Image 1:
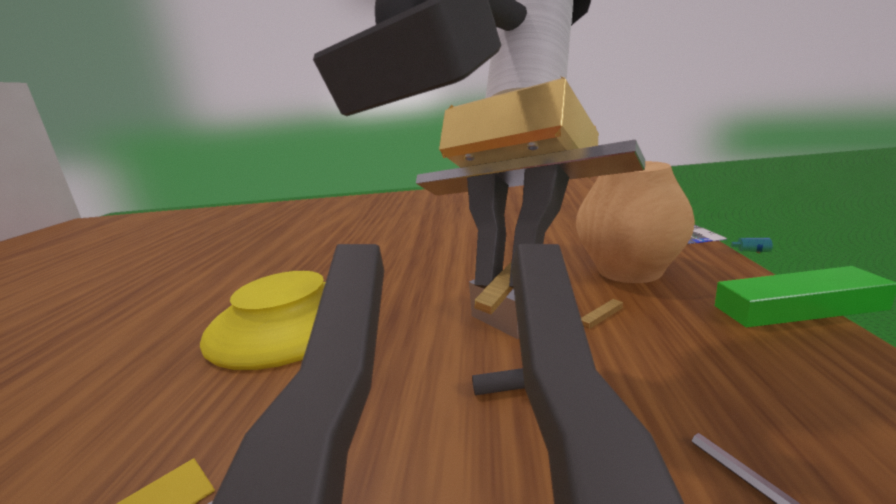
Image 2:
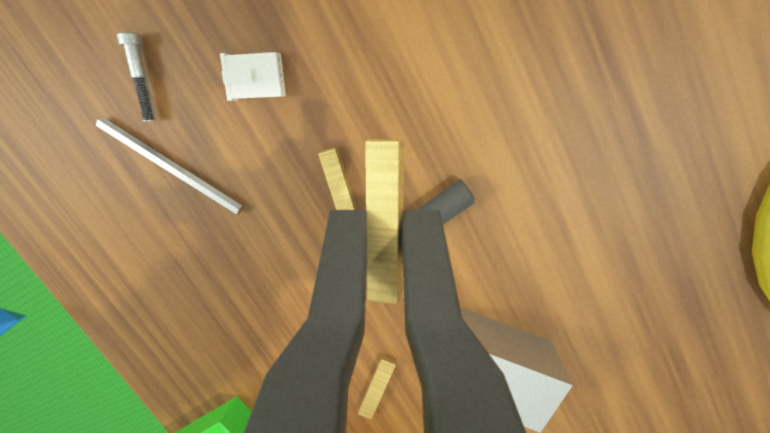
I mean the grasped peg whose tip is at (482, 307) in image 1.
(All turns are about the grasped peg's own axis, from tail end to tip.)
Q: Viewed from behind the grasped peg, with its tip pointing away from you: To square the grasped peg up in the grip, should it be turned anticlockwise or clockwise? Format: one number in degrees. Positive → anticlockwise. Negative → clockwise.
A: -19
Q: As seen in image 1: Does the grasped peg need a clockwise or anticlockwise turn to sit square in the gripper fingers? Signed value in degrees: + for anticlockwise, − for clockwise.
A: 19
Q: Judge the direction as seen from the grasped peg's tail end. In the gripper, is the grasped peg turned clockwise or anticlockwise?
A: Anticlockwise
